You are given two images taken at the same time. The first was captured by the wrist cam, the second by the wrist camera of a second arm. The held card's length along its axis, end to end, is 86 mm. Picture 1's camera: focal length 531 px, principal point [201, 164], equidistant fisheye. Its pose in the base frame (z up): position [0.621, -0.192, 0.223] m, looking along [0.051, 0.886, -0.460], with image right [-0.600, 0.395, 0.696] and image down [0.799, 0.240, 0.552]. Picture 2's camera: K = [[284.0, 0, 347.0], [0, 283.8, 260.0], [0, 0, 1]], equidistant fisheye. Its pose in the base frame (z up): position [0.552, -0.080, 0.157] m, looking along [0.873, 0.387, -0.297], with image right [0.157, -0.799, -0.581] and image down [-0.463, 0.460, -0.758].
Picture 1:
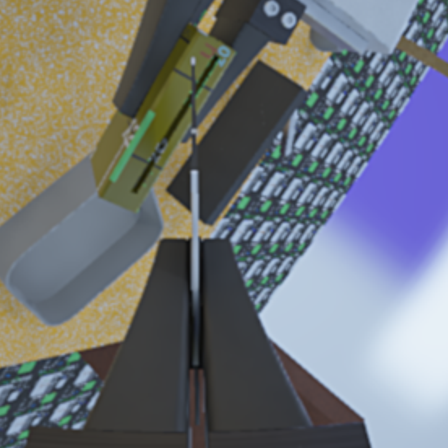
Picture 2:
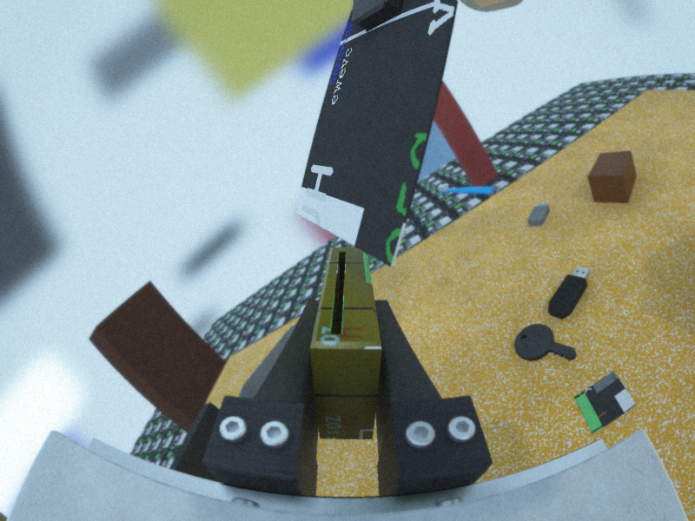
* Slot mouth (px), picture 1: [174, 126]
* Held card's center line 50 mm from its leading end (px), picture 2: [373, 69]
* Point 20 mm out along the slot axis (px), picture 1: [189, 148]
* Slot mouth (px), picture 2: [340, 281]

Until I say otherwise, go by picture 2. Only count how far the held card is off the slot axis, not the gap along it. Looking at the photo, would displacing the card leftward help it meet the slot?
No

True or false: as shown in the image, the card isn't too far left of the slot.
False
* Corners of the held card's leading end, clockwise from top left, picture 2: [296, 213], [299, 213], [389, 265], [386, 264]
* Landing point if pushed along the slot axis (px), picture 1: [181, 126]
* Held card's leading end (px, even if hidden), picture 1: [194, 143]
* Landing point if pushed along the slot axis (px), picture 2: [332, 282]

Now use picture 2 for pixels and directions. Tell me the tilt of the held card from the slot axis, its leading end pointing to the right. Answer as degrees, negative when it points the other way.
-14.2

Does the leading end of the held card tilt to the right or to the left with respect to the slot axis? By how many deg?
Left, 14.2°

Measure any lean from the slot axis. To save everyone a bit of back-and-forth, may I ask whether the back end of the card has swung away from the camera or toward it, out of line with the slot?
Away
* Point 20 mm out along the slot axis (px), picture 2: [339, 218]

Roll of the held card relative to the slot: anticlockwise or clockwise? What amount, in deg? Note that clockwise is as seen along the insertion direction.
Anticlockwise, 32.8°
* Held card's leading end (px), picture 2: [331, 232]
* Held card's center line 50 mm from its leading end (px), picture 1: [194, 220]

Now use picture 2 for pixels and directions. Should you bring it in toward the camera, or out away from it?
Out away from it

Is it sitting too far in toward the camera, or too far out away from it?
Too far in toward the camera
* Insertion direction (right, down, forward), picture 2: [0.00, 0.93, 0.36]
